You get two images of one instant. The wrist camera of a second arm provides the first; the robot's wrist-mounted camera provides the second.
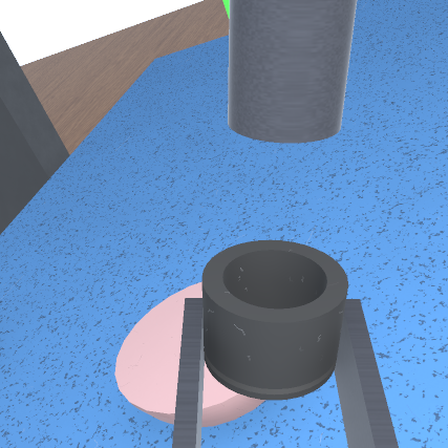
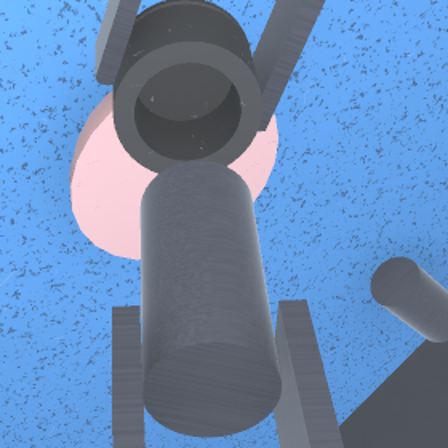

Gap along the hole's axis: 38.3 mm
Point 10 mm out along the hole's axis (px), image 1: (277, 242)
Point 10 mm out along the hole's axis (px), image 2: (190, 134)
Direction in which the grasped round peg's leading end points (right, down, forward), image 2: [0.00, -0.71, 0.71]
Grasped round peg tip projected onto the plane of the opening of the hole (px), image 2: (185, 118)
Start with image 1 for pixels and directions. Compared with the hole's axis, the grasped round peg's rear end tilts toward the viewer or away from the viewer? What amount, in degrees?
Away, 2°
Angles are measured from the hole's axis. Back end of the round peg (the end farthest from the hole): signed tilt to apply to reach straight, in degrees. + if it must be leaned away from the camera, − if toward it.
-2°
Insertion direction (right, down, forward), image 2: [-0.02, -0.69, 0.72]
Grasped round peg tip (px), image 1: (284, 123)
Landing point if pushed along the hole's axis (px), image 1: (274, 274)
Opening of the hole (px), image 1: (274, 277)
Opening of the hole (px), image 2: (187, 113)
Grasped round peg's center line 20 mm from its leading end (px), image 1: (291, 18)
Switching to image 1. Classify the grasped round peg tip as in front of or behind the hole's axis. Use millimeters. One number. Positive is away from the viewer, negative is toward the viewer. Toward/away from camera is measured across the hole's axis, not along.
1.4
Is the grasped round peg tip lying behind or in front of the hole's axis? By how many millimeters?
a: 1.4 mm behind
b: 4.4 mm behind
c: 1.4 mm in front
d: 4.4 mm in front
a
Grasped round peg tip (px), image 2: (196, 208)
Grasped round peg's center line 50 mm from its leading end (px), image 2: (210, 380)
